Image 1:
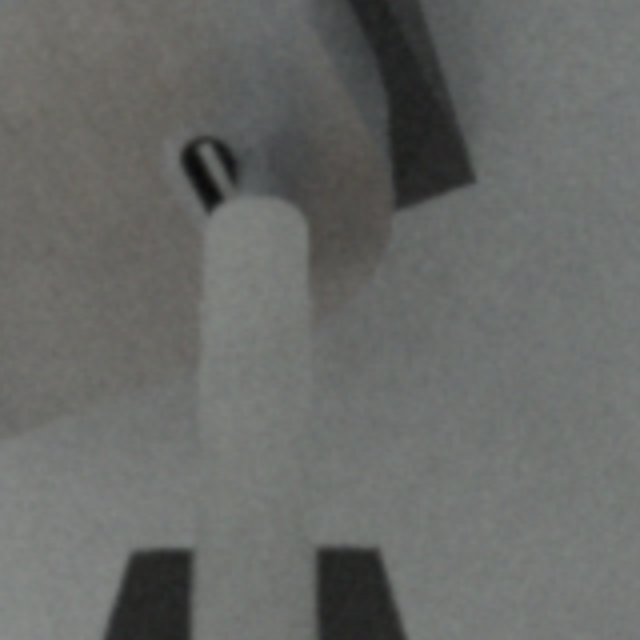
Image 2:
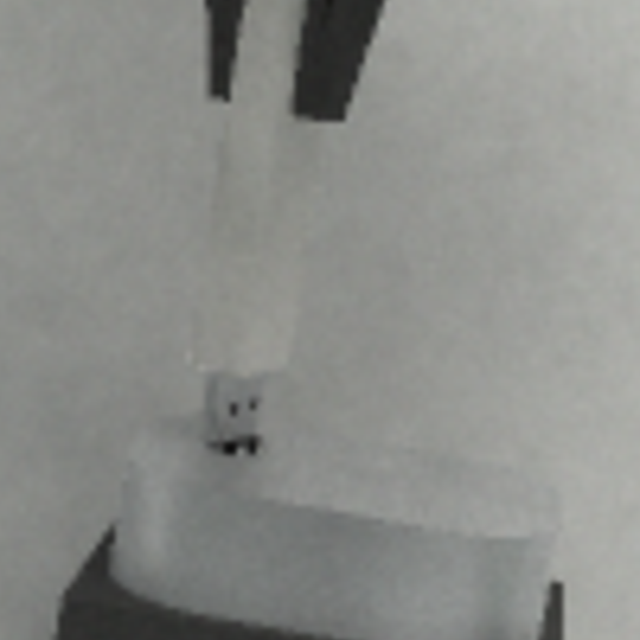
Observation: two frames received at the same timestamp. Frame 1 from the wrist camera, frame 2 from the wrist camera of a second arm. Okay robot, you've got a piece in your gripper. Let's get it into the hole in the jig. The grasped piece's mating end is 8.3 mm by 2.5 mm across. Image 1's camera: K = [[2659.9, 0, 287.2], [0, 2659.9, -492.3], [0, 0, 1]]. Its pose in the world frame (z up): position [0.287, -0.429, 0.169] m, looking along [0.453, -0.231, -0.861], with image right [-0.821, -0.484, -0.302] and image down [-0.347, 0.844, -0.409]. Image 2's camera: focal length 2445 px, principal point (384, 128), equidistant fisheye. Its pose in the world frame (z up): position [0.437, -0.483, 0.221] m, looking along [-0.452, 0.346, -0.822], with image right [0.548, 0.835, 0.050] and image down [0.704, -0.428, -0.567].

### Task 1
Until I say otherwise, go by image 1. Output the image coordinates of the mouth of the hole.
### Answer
(226, 195)
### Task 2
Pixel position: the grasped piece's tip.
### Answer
(257, 205)
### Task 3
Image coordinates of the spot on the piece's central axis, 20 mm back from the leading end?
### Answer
(256, 435)
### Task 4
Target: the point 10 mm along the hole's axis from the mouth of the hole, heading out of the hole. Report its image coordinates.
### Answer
(223, 303)
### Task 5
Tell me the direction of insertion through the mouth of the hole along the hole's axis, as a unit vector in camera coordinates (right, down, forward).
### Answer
[-0.01, -0.36, 0.93]
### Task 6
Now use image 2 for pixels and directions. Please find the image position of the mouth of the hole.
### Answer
(240, 445)
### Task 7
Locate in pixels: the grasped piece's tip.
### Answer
(227, 437)
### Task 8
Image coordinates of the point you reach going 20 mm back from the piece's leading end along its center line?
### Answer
(260, 229)
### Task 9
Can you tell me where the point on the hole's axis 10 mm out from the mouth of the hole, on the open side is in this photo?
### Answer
(257, 341)
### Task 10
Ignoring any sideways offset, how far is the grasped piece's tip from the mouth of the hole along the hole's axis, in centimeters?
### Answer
0.0 cm
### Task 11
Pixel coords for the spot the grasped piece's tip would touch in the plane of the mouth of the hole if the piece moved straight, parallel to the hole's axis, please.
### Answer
(227, 439)
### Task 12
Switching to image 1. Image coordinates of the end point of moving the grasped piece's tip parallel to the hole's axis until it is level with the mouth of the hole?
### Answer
(257, 203)
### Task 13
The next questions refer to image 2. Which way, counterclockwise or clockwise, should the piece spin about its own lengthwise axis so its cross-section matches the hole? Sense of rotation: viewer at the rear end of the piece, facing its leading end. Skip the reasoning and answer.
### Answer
Counterclockwise
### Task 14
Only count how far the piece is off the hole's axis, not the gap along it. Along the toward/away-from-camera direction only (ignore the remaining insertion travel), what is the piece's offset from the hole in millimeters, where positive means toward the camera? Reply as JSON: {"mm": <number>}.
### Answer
{"mm": -1}
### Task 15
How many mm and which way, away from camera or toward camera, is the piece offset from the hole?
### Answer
1 mm away from the camera.
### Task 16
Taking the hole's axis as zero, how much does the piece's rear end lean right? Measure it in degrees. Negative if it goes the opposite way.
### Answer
0
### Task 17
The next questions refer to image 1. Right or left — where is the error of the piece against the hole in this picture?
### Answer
Right
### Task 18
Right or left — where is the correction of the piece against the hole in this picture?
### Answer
Left
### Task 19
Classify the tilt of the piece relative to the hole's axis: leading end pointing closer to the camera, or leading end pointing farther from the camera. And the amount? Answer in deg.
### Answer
0°
